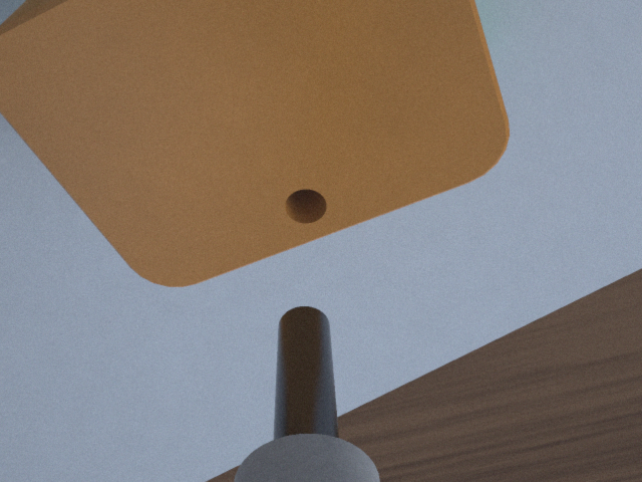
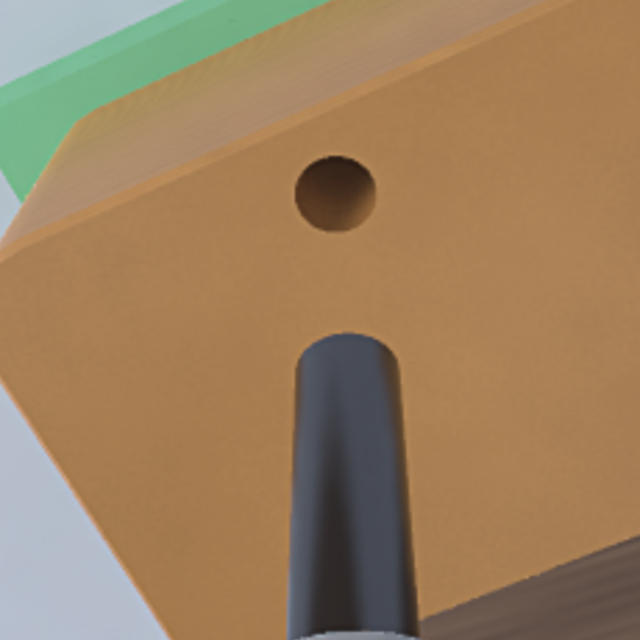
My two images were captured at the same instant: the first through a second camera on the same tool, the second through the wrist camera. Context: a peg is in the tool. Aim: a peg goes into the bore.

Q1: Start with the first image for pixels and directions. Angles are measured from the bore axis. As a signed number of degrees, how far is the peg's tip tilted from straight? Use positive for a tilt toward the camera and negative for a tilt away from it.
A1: -11°

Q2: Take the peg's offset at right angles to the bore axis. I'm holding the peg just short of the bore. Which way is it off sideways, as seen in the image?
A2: Left.

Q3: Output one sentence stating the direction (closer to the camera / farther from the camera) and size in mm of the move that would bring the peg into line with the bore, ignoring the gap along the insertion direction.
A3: Move it 2 mm farther from the camera.
